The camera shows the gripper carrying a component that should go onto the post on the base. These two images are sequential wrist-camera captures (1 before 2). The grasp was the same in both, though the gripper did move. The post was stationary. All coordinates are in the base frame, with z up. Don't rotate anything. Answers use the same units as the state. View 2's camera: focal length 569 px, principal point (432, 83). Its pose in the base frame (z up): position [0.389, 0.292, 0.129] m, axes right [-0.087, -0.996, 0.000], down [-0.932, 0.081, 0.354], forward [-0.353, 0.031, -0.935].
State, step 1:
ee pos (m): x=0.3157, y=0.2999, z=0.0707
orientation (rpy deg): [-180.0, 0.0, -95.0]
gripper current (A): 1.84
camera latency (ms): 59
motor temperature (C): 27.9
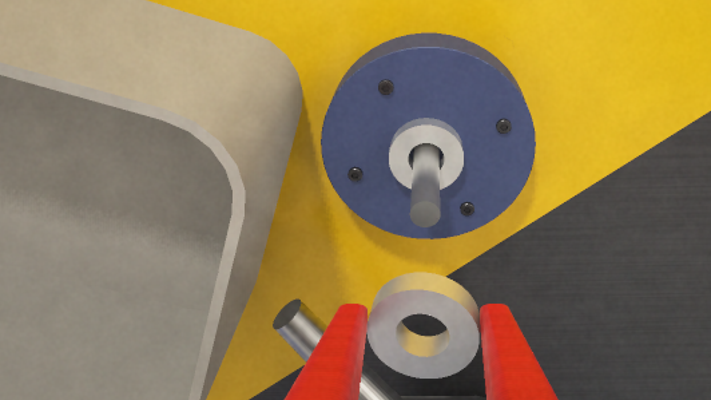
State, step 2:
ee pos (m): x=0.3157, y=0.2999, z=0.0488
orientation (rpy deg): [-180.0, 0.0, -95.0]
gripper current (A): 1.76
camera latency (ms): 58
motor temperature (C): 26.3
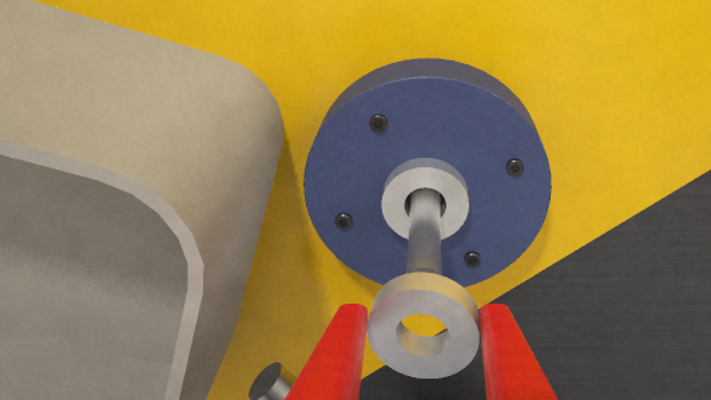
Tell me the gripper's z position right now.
0.0488

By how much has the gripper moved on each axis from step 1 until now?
x=0.0000, y=0.0000, z=-0.0219
